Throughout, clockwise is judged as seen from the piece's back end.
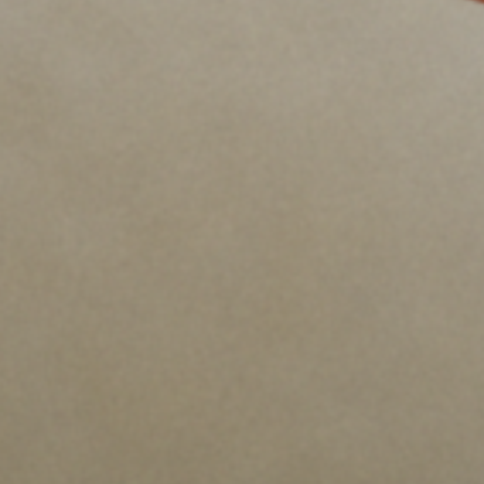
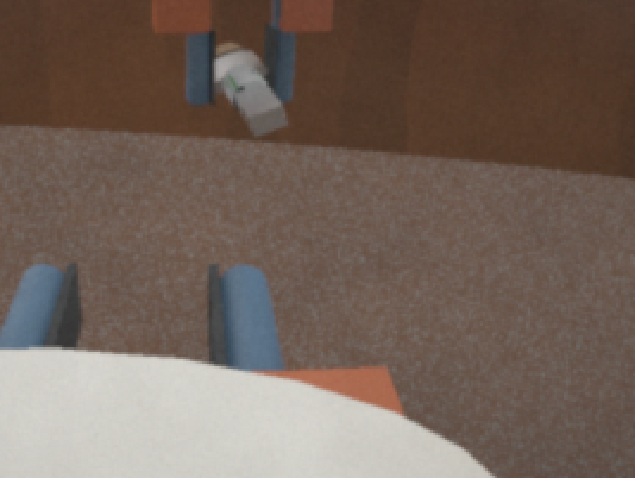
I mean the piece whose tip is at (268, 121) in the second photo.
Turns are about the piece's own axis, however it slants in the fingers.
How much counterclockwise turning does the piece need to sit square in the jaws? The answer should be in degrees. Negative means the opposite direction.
20
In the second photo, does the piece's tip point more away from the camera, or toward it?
Toward
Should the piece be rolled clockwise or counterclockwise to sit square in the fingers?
Counterclockwise
